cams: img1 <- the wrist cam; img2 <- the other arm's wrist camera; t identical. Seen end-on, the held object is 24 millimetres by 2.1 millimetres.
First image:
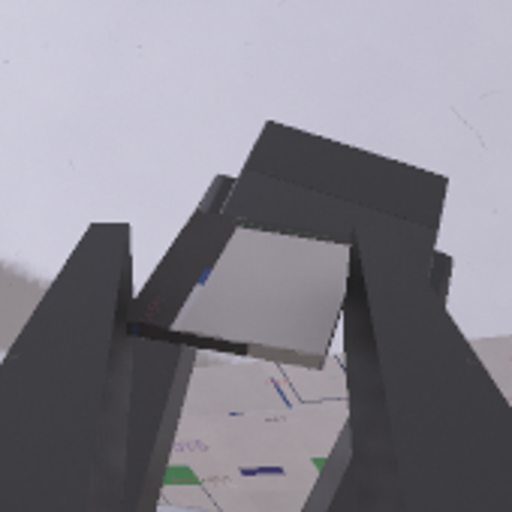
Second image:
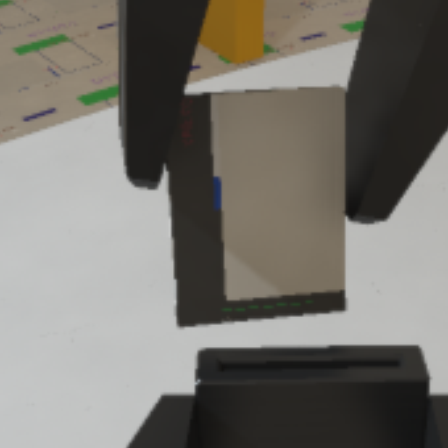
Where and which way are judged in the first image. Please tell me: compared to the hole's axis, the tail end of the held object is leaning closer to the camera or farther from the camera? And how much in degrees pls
8° closer
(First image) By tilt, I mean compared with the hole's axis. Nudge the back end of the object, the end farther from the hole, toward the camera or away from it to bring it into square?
Away from it
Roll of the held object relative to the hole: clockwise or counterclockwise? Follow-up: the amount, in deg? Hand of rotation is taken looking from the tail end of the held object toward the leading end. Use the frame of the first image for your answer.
10° counterclockwise
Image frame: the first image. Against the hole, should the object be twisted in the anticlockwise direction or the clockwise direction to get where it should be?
clockwise
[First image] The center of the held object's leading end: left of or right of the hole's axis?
Left
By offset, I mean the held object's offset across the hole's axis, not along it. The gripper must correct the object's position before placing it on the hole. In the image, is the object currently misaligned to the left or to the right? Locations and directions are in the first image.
To the left
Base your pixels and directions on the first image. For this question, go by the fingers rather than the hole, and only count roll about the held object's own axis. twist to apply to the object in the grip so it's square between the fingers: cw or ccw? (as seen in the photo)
ccw
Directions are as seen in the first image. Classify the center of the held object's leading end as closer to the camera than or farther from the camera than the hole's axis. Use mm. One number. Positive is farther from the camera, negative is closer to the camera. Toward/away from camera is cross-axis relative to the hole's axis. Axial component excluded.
-7.2
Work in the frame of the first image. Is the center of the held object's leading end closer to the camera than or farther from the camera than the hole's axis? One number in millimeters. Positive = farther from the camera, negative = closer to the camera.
-7.2
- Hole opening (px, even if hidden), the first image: (315, 274)
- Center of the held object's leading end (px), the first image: (278, 230)
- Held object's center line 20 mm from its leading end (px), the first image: (244, 296)
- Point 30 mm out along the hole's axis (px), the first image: (267, 411)
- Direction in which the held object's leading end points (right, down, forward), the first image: [0.21, -0.46, 0.86]
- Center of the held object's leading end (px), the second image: (261, 317)
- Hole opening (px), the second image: (311, 361)
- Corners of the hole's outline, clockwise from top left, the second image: (221, 359), (399, 355), (402, 365), (221, 368)
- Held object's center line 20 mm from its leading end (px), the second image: (256, 178)
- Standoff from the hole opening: 3.0 mm
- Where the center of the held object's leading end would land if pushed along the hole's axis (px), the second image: (262, 336)
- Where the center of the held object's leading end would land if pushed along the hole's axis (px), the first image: (282, 218)
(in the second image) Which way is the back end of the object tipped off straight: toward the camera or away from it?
The back end is tipped away from the camera.
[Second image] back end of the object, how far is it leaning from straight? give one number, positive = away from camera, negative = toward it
+8°
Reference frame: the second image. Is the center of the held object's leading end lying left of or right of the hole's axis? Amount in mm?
6.9 mm left
